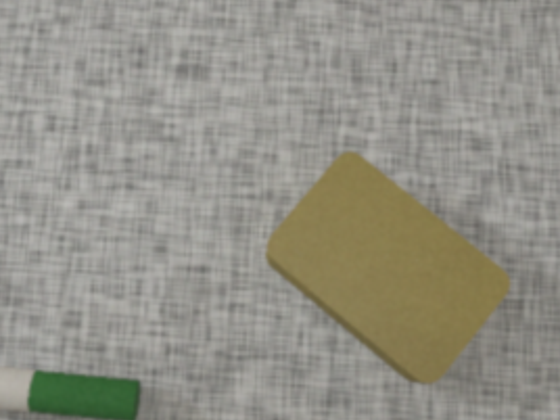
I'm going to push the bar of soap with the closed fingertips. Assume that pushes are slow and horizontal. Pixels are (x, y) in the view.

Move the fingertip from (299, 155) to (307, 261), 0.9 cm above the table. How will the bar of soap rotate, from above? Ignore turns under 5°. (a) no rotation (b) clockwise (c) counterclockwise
c
